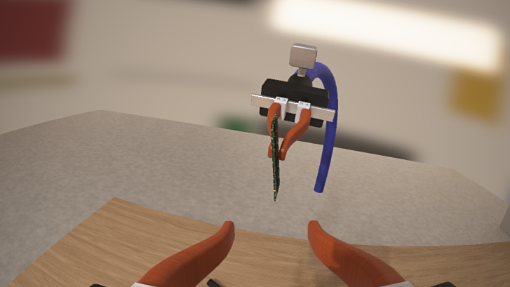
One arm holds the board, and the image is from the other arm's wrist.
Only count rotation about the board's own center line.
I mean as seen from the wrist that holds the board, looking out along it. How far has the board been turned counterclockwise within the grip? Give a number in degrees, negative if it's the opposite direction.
-11
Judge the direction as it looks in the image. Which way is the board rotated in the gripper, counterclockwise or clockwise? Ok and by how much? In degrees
counterclockwise, 11°
